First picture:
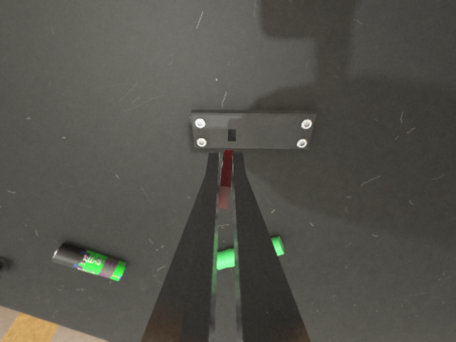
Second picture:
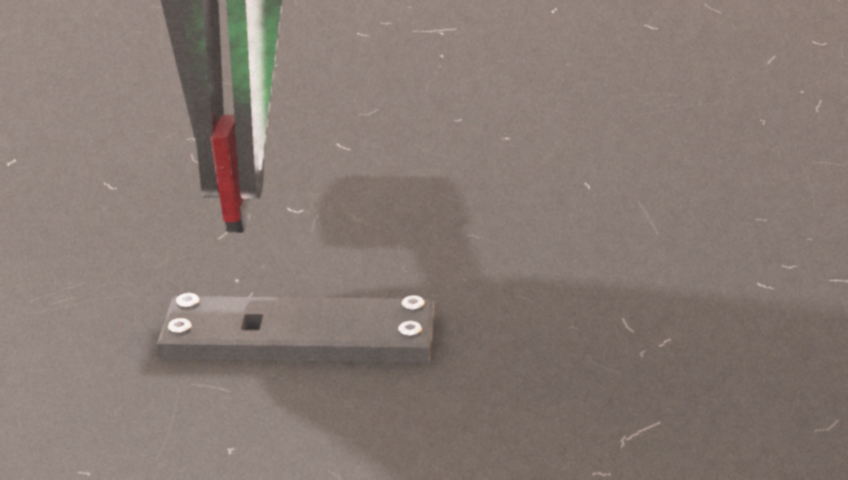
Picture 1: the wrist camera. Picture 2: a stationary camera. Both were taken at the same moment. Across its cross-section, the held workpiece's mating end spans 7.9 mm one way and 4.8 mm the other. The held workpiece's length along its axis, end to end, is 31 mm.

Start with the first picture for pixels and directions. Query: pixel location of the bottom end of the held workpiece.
(228, 154)
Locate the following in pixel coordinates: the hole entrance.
(232, 135)
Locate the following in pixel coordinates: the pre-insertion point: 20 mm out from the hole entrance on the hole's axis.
(232, 152)
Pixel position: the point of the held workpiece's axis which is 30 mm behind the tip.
(223, 197)
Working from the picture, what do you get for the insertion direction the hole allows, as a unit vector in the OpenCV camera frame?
[0.02, -0.61, 0.79]
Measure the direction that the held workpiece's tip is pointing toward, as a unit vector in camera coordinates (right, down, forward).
[0.06, -0.63, 0.77]
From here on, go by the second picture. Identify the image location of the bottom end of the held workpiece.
(238, 225)
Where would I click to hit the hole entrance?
(252, 322)
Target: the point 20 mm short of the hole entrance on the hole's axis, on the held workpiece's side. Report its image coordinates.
(246, 260)
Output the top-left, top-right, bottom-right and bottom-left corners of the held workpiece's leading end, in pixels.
(233, 217), (250, 218), (243, 233), (226, 232)
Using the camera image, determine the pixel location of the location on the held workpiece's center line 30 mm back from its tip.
(224, 127)
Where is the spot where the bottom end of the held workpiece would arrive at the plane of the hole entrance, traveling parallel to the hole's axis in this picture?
(245, 313)
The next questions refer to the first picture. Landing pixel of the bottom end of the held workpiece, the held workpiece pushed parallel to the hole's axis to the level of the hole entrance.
(228, 129)
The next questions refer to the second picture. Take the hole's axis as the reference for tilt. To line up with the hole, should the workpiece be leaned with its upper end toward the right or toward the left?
Its upper end should be leaned toward the right.
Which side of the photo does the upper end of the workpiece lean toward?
The left.
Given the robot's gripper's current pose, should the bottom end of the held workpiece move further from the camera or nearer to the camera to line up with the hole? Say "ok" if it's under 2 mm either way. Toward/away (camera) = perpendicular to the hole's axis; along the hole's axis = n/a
Nearer
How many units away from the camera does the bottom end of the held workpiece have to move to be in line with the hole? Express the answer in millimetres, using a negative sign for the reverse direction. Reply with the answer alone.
-5
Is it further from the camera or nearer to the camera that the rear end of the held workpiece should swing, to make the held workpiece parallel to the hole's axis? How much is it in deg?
Further, 1°
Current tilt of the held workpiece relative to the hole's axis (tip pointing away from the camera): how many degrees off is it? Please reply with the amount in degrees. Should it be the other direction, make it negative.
+1
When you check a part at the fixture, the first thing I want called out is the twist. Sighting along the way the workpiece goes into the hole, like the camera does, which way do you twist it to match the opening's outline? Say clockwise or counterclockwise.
counterclockwise
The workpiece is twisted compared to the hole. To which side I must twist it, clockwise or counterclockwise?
Counterclockwise
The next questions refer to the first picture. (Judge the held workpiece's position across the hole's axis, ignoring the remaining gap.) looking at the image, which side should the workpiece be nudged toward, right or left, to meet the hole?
right
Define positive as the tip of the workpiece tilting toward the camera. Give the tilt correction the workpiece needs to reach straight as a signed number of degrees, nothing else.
-2
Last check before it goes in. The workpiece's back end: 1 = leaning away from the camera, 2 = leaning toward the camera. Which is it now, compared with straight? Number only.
1
